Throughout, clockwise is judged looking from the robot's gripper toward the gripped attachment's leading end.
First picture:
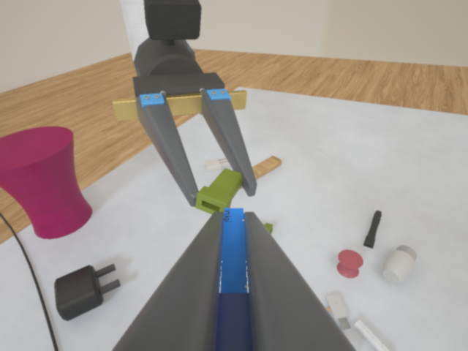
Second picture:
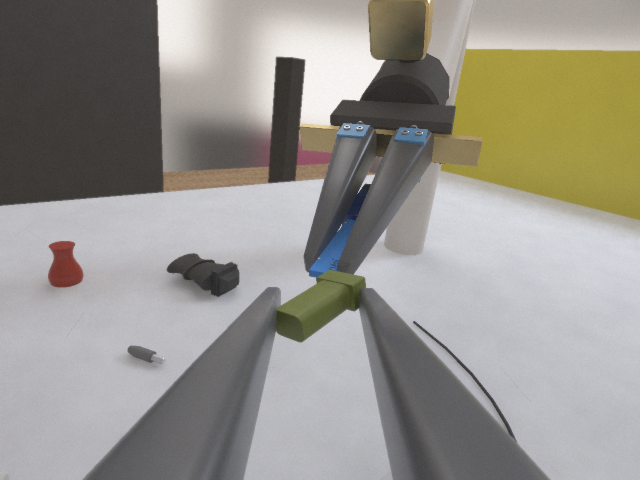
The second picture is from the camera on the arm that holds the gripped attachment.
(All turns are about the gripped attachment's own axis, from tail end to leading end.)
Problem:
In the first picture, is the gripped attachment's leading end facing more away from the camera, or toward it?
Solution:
toward

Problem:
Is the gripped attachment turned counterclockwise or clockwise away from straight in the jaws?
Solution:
counterclockwise

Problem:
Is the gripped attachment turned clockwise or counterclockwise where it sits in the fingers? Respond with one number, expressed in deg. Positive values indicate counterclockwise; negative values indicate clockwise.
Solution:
10
